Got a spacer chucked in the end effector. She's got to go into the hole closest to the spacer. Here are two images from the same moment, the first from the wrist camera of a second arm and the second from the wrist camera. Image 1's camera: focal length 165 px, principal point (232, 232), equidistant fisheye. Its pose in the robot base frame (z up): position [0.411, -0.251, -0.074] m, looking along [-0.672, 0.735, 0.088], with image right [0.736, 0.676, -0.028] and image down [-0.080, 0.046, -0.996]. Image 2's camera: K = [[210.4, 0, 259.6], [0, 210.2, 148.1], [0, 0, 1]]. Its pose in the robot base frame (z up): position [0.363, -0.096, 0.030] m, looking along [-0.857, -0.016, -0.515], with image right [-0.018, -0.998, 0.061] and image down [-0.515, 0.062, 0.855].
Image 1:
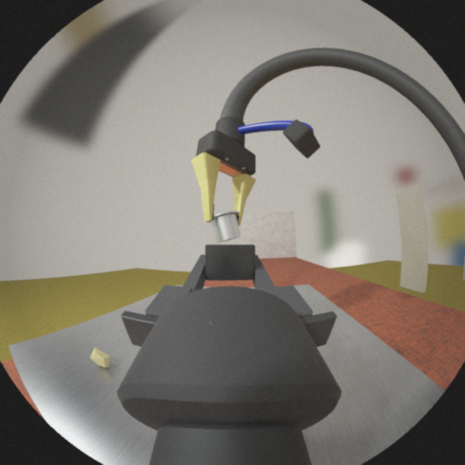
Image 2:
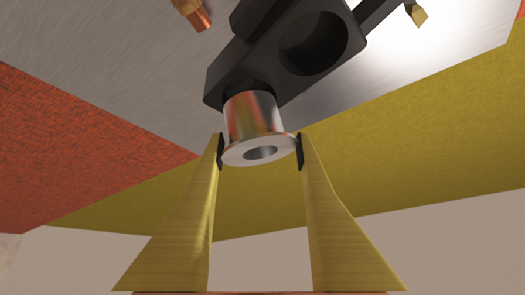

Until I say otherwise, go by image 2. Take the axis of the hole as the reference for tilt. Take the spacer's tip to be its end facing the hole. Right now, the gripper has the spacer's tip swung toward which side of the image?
Left
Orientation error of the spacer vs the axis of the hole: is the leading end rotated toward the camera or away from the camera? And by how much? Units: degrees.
Toward, 10°
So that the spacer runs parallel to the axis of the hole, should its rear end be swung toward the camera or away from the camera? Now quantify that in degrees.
Toward, 10°
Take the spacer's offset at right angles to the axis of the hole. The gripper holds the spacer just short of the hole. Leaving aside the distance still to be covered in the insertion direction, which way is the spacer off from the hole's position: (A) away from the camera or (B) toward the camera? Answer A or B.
B
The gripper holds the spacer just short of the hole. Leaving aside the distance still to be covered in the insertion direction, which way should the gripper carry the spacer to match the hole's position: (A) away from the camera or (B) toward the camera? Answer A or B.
A
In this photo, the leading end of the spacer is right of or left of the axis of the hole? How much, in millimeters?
Right, 0.1 mm
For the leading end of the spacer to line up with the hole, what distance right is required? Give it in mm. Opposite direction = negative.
-0.1
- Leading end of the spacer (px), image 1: (228, 239)
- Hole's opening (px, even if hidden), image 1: (228, 245)
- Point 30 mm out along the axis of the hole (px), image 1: (228, 223)
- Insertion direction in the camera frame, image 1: [0.00, 1.00, -0.09]
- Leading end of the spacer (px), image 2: (249, 107)
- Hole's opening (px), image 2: (249, 100)
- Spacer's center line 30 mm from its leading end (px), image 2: (259, 149)
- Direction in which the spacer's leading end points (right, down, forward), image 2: [-0.21, -0.91, 0.35]
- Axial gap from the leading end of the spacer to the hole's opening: 7.9 mm
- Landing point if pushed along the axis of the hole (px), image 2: (249, 98)
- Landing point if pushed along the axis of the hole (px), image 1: (228, 245)
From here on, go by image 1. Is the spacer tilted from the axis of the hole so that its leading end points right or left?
Right
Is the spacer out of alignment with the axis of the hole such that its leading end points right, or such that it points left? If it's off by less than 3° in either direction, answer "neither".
Right
